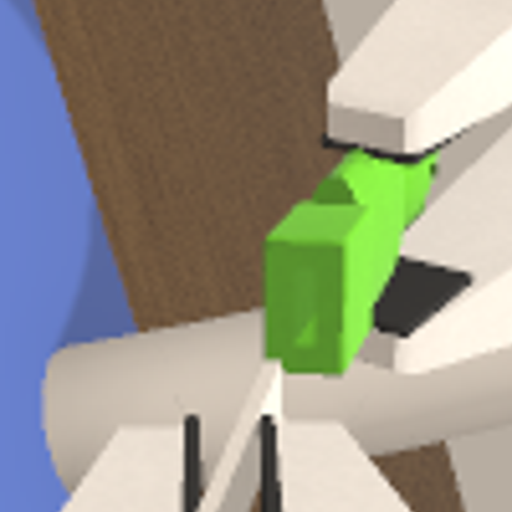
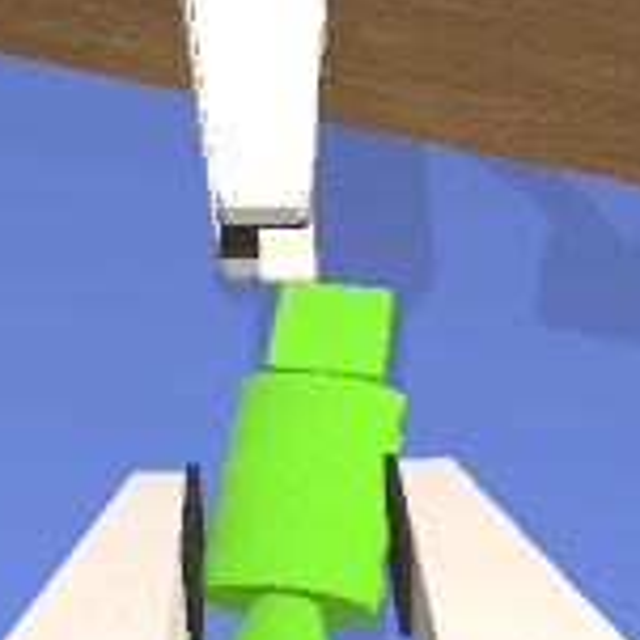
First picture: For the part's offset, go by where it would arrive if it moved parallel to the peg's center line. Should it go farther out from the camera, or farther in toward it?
Farther out from the camera, 4.6 mm.

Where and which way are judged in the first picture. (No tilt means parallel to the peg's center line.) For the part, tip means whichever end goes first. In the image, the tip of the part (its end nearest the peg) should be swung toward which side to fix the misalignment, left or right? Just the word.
right

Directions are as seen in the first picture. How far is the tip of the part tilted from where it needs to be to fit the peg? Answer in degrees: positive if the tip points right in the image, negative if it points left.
-4°

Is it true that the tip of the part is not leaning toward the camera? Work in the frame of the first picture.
No

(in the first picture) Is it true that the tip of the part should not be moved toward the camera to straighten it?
Yes
